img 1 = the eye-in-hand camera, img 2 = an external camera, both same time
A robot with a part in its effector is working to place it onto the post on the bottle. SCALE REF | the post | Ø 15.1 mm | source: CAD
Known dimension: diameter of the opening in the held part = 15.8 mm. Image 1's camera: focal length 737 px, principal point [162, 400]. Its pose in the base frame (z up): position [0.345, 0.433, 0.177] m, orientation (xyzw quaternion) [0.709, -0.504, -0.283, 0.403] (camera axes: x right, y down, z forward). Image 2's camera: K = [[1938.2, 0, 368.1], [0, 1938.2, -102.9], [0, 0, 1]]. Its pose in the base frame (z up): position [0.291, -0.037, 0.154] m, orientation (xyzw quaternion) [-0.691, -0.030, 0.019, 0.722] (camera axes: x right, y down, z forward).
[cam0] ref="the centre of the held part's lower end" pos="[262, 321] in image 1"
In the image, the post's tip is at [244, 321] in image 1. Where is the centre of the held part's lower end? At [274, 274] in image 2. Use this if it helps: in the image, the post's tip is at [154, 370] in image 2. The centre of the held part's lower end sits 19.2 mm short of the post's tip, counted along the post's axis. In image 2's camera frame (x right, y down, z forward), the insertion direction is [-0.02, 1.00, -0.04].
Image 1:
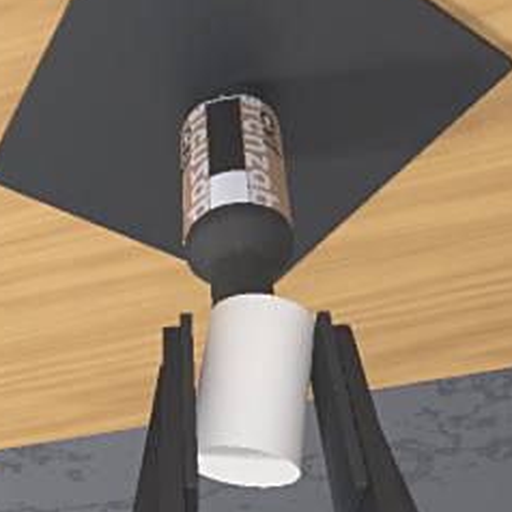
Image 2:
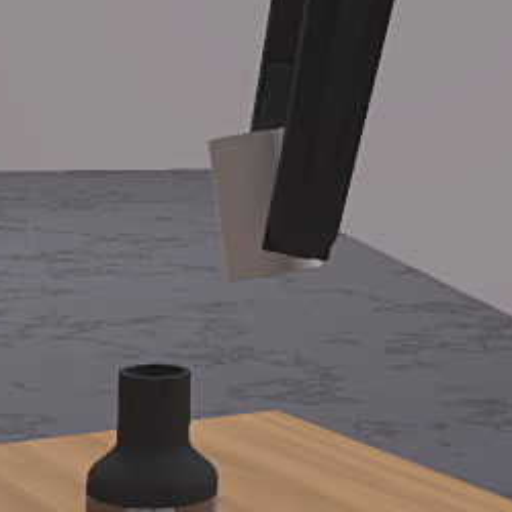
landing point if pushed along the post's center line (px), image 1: [255, 247]
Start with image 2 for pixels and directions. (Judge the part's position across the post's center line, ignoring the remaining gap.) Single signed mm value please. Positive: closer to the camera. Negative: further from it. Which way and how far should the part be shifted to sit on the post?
5.0
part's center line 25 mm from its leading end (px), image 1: [245, 441]
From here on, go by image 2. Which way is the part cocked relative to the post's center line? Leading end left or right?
right
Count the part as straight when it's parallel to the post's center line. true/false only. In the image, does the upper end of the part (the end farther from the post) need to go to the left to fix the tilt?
false
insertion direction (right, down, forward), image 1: [0.00, -0.86, 0.51]
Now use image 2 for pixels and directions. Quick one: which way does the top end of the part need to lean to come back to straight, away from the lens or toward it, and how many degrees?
Toward the lens, 9°
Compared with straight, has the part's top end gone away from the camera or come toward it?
Away
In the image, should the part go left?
Yes
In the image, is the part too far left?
No
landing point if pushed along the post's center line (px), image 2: [272, 366]
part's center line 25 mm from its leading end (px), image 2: [257, 157]
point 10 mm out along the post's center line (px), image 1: [247, 356]
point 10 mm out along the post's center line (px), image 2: [155, 322]
